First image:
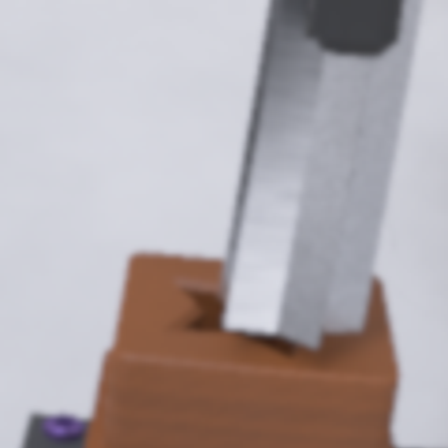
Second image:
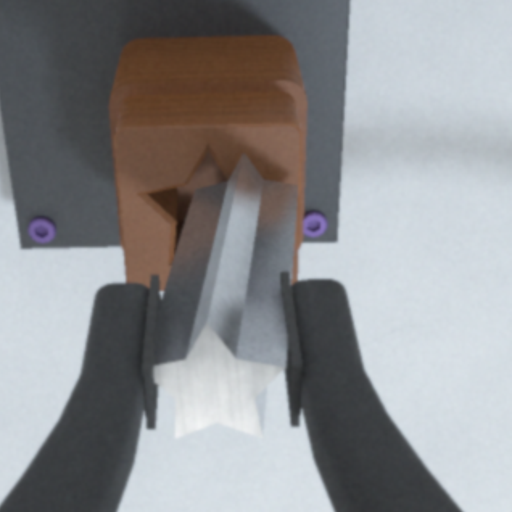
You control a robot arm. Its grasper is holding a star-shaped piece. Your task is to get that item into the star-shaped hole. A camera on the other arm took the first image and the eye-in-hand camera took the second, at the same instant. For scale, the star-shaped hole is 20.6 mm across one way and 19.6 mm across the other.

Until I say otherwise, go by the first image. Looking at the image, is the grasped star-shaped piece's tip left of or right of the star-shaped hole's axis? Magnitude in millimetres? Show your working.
Leading end at (284, 320), star-shaped hole at (256, 310)
Gap along the axis ≈ 1.9 mm
Pushed straight in, it lands at (282, 336)
Its miss has a component of 28.6 px right
Scale that way ≈ 9.03 px/mm
Offset = 28.6 / 9.03 = 3.2 mm
Answer: Right, 3.2 mm
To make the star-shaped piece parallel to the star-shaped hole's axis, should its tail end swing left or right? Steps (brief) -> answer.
Leading end at (284, 320)
20 mm back along its center line: (316, 143)
If it were straight, that would be at (305, 147)
The difference has a component of 10.7 px right
At about 9.48 px/mm, that's 10.7 / 9.48 = 1.1 mm
Its tail end leans asin(1.1 / 20) = 3° that way, so its leading end points left
Answer: Left
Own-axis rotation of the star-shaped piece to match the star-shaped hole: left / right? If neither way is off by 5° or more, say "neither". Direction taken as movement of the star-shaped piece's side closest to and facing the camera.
neither
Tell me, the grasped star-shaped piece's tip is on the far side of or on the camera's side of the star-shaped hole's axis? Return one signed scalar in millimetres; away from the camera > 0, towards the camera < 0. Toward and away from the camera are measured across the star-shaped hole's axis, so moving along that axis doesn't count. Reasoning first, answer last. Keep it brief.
The first image: leading end at (284, 320), star-shaped hole at (256, 310)
The second image: leading end at (247, 202), star-shaped hole at (210, 213)
Let g be the gap along the axis, d the offset away from the first image's camera, and s the offset to the right in the first image
s ≈ 3.2 mm
In the first image it looks -0.7 mm out along the axis: 0.91 g + 0.41 d = -0.7
In the second image it looks 6.0 mm across the axis (right is positive): -1.0 d + 0.04 s = 6.0
Solving: g = 1.9 mm, d = -5.9 mm
Answer: -5.9
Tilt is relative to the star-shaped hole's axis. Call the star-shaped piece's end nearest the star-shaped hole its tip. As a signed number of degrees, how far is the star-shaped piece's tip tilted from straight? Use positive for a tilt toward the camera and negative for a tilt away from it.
+7°
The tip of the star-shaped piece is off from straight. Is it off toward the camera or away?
toward
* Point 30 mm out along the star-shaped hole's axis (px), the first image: (286, 54)
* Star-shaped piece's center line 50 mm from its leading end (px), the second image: (214, 381)
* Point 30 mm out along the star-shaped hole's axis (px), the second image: (210, 317)
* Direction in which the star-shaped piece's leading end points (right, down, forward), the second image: [0.11, -0.45, 0.88]
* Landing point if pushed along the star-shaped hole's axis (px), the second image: (247, 197)
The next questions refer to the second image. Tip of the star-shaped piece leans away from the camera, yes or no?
Yes
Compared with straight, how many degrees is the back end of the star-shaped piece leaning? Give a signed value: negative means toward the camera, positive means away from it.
-4°
